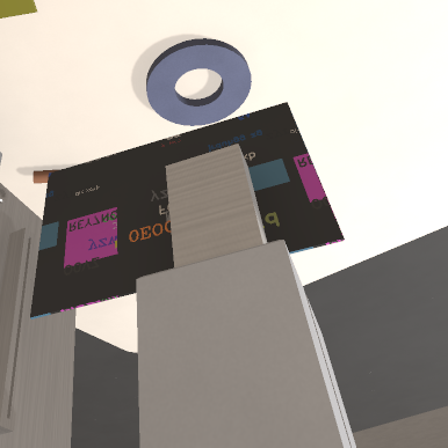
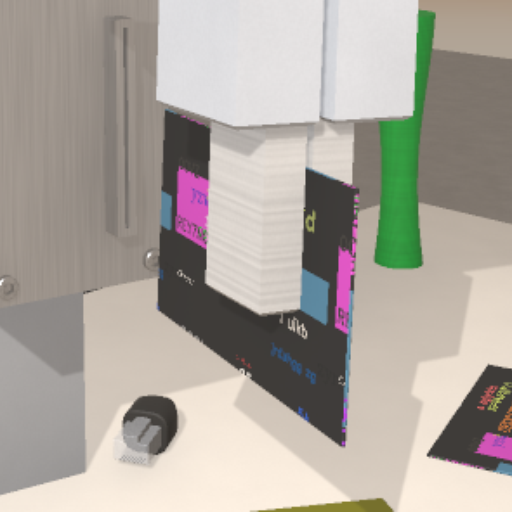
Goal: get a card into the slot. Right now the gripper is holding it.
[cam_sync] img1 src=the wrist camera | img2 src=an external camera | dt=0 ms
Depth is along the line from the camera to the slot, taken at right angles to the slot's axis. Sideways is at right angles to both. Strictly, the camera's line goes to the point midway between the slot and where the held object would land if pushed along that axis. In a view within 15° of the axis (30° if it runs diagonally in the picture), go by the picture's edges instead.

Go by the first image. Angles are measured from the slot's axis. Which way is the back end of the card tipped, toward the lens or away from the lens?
Away from the lens
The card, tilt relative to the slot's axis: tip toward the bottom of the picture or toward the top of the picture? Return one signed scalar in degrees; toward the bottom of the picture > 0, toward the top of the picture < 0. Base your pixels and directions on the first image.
-4
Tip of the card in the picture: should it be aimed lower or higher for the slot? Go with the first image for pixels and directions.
lower
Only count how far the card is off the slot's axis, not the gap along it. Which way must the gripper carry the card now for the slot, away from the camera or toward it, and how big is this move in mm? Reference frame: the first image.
Toward the camera, 8 mm.
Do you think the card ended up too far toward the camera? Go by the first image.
No
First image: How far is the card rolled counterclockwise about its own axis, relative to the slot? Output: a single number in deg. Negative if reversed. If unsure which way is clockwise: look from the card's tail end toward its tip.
-3
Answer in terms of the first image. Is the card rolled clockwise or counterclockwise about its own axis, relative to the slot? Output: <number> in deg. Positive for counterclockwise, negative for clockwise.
-3
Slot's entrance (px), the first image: [20, 315]
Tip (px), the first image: [40, 237]
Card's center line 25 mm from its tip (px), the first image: [114, 216]
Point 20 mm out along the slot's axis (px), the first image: [79, 296]
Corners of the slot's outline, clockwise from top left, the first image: [28, 239], [30, 240], [10, 414], [7, 413]
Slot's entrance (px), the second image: [126, 128]
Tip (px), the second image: [162, 209]
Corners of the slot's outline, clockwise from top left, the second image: [123, 31], [127, 31], [129, 223], [125, 224]
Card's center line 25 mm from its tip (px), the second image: [207, 236]
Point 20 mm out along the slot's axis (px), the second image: [168, 143]
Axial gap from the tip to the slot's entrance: 9 mm
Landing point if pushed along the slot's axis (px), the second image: [144, 202]
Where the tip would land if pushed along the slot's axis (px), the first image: [17, 245]
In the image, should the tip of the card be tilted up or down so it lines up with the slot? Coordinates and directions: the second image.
down
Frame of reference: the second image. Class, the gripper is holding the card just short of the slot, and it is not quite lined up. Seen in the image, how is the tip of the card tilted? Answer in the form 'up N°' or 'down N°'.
up 3°
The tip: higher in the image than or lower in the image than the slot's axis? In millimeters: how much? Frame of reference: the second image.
16 mm lower
